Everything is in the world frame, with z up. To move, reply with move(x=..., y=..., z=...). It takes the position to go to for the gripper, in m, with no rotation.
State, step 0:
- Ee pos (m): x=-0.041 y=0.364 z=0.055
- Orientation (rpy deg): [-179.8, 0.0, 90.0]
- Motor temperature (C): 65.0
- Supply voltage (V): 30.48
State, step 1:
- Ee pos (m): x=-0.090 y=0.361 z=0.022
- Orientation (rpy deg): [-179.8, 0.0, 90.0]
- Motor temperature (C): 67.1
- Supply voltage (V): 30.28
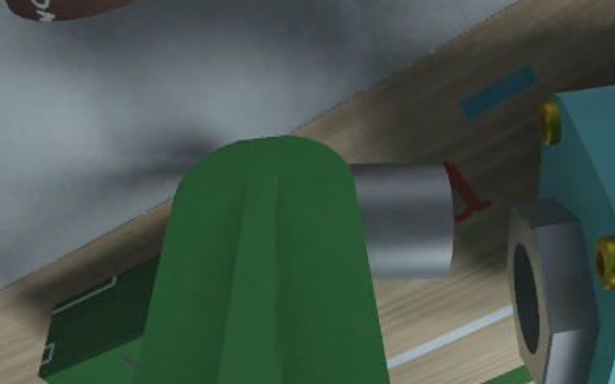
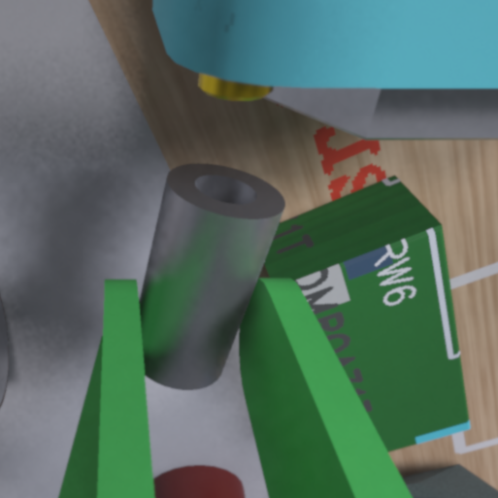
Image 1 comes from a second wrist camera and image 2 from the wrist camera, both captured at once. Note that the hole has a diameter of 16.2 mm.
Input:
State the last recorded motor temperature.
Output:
67.1 C
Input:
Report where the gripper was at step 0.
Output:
x=-0.041 y=0.364 z=0.055
